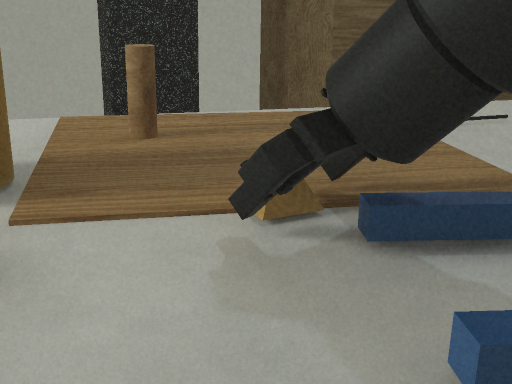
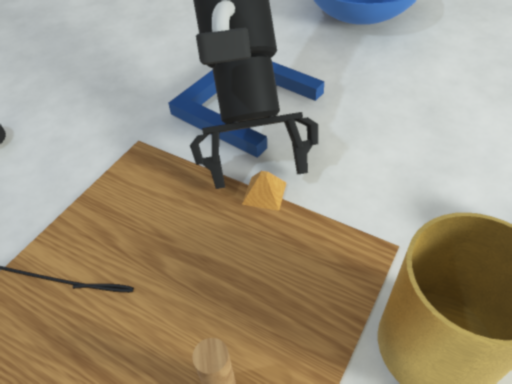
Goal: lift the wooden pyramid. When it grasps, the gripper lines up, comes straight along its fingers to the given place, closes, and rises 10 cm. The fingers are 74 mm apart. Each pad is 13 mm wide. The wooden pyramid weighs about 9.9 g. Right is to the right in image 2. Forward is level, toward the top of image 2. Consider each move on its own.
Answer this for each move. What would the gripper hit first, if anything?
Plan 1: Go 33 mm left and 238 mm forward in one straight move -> The U-shaped plastic piece
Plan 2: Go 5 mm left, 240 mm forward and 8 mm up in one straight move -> The U-shaped plastic piece
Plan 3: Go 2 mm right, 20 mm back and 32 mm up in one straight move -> Nothing
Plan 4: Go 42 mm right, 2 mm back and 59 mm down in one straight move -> The table
